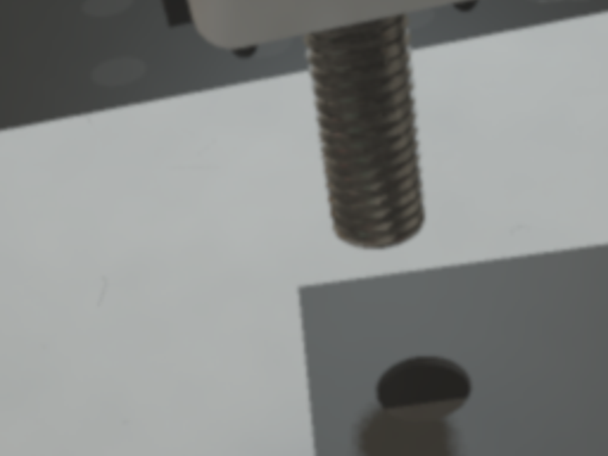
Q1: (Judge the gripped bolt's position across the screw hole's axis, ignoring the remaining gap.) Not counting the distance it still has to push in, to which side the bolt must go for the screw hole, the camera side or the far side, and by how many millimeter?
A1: To the camera side, 20 mm.
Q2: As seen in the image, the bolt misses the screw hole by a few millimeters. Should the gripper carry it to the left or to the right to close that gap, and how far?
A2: To the right, 5 mm
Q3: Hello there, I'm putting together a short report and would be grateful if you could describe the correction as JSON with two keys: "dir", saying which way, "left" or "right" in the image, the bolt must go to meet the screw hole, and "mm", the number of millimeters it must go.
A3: {"dir": "right", "mm": 5}
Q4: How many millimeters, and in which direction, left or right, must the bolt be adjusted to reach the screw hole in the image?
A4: 5 mm, right
